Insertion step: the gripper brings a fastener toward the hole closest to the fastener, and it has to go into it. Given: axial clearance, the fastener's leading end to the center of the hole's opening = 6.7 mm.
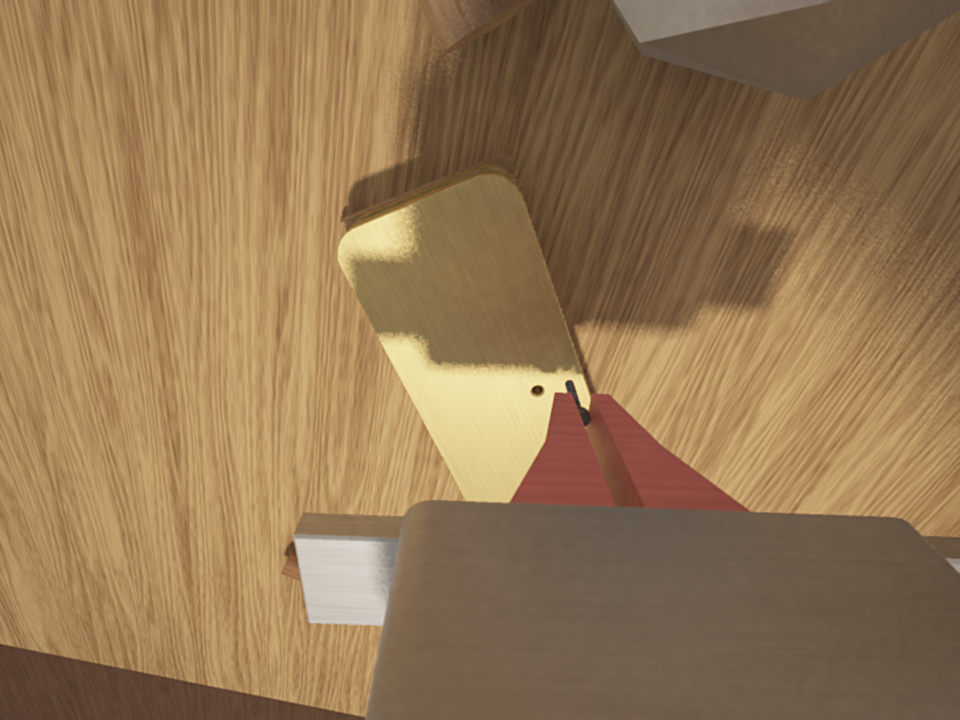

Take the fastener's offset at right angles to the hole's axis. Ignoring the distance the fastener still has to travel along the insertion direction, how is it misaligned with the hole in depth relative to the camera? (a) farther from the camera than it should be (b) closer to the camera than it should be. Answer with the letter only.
b
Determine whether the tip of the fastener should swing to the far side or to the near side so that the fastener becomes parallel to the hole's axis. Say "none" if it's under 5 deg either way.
none
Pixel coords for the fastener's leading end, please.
(569, 383)
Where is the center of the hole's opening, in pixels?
(537, 391)
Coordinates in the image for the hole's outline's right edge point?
(543, 389)
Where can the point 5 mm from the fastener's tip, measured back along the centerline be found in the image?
(571, 391)
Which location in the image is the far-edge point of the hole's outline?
(538, 395)
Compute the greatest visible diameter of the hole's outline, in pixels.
11 px
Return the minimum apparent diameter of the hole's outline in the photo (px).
10 px
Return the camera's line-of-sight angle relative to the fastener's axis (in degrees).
31 deg
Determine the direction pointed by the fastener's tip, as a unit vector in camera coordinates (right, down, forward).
[0.02, -0.46, 0.89]
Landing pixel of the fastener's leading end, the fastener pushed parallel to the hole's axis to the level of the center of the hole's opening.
(565, 372)
